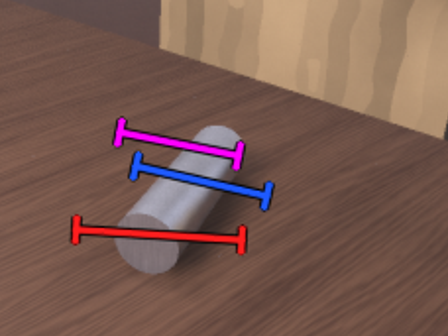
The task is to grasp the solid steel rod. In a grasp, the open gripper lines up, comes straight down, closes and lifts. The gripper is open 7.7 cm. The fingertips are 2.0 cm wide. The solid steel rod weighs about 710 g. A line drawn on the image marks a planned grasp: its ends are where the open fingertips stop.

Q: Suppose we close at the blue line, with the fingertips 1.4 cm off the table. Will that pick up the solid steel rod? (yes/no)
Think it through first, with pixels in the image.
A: Open fingertips: (135, 166) and (266, 196)
Way in: clear.
The fingers overlap it by 1.8 cm from their tips.
Width at the pads: 3.2 cm
Once gripped, the pads press on it head-on.
Weight: about 710 g
Center of mass: (186, 191), 1.9 cm horizontally from the middle of where it's gripped
The pads can hold that.
Answer: yes
